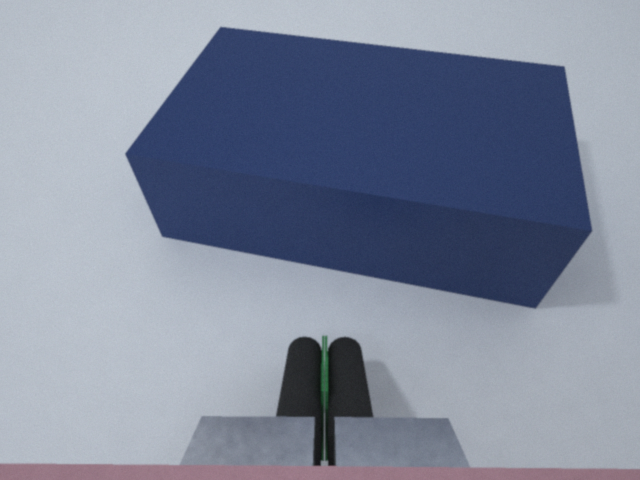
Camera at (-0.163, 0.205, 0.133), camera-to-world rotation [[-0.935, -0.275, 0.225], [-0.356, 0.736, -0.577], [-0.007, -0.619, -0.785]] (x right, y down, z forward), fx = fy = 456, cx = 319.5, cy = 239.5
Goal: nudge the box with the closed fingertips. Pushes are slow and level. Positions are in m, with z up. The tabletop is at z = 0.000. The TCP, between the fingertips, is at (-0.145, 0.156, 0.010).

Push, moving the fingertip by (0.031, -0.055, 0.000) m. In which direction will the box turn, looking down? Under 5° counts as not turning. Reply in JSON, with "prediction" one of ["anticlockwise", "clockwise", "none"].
{"prediction": "clockwise"}
